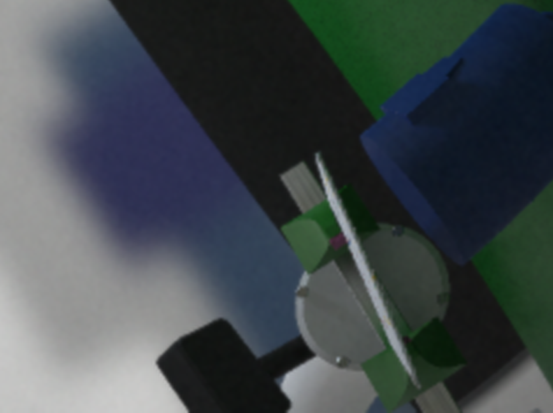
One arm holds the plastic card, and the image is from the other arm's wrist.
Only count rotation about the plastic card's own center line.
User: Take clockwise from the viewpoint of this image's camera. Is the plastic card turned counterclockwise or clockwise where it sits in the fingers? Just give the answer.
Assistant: clockwise
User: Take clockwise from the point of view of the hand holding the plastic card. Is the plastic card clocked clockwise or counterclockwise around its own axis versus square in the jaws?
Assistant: counterclockwise
